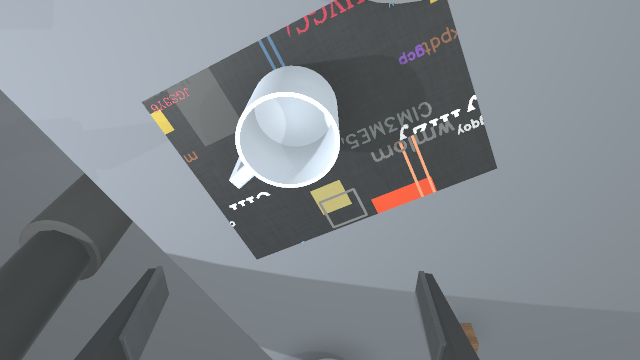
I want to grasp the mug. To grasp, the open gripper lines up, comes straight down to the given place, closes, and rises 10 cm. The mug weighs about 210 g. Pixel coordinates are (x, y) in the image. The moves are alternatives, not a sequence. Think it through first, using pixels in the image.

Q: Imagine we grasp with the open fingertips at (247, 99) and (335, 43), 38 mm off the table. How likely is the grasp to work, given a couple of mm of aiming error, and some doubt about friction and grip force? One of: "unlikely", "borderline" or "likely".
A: Way in: a finger hits the mug at (241, 124).
Answer: unlikely

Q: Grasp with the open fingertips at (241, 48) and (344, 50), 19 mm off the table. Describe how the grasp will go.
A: Way in: clear.
Between the pads: nothing. They close 11 mm to the side of it.
Answer: The fingers miss it, and close on air.
